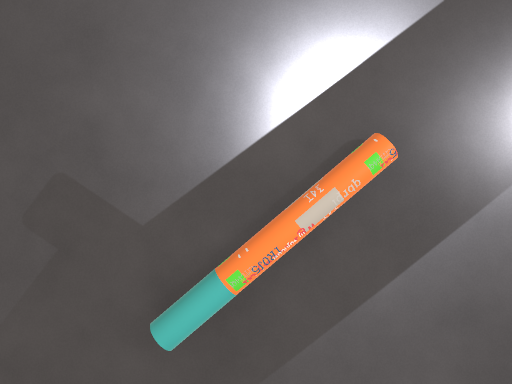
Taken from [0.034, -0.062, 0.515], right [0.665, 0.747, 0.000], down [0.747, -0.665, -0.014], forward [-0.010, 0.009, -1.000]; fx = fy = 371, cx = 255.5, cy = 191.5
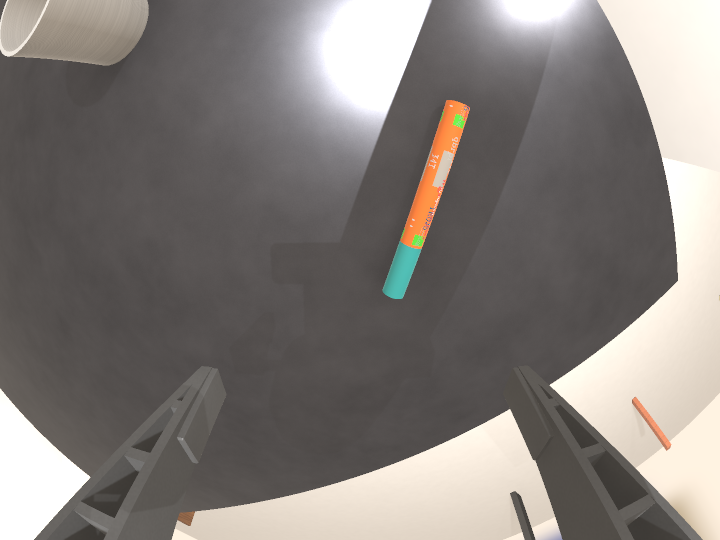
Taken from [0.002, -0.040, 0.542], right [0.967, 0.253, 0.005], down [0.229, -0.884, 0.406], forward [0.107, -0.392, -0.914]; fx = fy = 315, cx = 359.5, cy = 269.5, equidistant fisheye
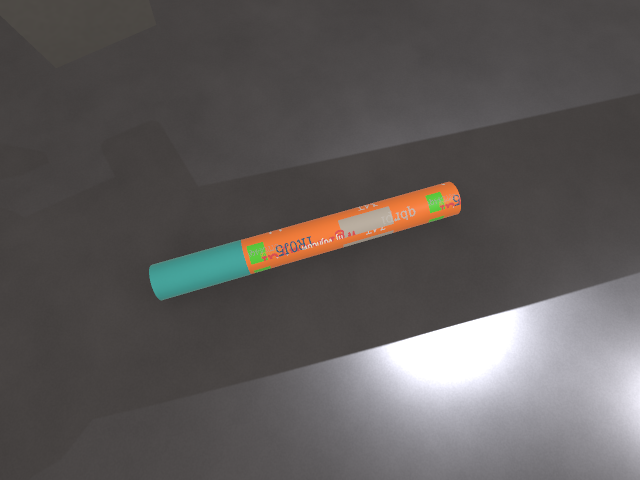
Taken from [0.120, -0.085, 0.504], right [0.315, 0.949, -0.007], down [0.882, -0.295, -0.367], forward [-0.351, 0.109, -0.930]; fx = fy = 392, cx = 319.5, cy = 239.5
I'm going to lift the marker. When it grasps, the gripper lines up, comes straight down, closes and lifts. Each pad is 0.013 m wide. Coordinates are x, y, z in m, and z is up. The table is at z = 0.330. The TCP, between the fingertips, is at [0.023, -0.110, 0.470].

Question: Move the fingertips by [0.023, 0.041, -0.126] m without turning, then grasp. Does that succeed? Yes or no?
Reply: No
